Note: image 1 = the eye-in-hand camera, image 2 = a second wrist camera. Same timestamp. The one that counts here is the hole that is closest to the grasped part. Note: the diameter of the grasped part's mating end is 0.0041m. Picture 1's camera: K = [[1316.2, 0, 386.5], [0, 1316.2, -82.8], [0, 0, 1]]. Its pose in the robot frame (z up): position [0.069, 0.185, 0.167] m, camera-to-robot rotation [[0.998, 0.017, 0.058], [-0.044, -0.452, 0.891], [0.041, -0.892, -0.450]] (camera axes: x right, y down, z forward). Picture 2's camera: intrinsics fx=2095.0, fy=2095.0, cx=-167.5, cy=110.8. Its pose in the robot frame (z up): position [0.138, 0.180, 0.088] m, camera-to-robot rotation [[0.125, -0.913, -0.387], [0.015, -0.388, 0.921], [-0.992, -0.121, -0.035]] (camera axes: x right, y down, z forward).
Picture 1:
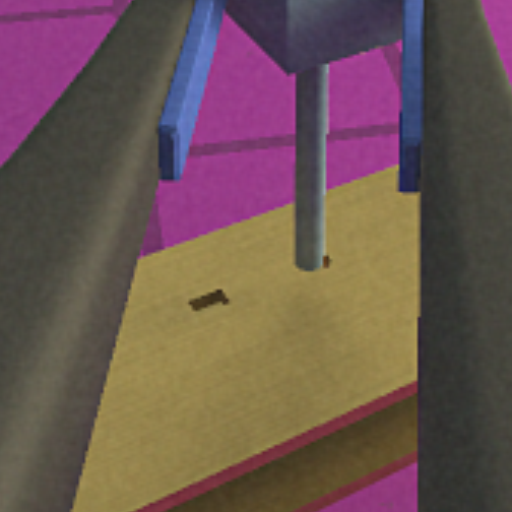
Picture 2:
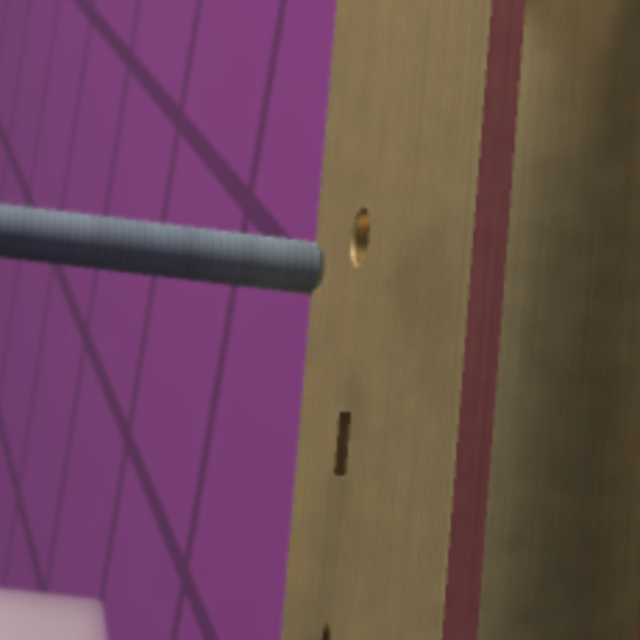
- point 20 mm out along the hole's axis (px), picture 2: [110, 206]
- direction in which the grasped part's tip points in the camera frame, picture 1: [-0.04, 0.89, 0.45]
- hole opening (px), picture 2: [360, 237]
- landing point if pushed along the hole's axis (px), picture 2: [372, 275]
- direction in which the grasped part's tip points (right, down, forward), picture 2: [0.99, 0.12, 0.03]
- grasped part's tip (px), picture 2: [318, 269]
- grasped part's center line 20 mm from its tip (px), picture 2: [61, 238]
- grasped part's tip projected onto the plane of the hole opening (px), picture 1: [308, 287]
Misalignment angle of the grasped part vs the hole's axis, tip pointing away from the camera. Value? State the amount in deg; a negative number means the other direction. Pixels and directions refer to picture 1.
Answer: 0
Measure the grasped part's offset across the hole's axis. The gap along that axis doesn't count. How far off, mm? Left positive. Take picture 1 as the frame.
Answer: 1 mm
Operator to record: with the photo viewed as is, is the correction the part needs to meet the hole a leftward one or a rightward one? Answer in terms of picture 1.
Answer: Rightward
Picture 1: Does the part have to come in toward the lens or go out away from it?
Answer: out
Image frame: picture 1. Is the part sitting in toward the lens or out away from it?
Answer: in
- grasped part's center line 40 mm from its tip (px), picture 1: [313, 12]
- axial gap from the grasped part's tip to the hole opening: 4 mm
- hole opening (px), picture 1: [313, 261]
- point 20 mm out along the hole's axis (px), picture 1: [315, 146]
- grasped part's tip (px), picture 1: [308, 263]
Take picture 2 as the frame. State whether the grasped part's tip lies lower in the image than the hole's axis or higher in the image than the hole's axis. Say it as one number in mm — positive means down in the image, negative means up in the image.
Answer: 3
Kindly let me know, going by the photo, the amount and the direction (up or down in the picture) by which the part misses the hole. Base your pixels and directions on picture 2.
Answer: Down, 3 mm
